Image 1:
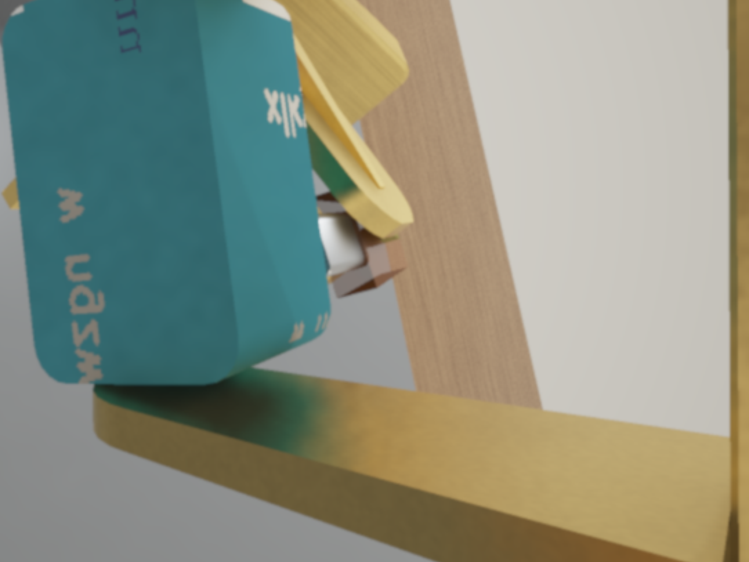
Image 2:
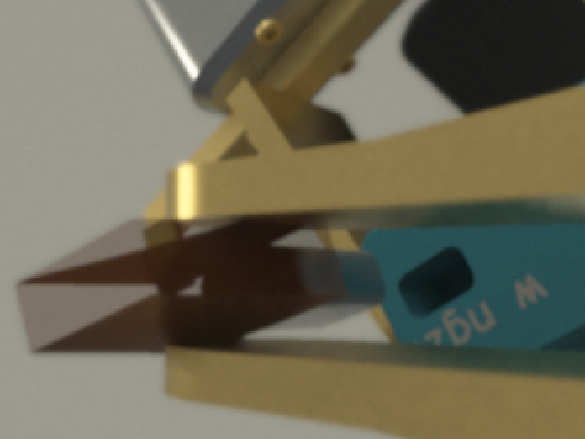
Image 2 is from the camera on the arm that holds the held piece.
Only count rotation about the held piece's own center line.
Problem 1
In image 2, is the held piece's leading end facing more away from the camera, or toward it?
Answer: Away
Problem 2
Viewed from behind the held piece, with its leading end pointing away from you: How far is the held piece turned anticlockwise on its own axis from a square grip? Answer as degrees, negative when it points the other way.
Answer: 20
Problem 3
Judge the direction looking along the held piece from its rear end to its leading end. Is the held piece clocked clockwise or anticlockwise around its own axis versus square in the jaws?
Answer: Anticlockwise
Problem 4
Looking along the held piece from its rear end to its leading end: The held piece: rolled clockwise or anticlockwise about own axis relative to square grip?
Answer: Anticlockwise
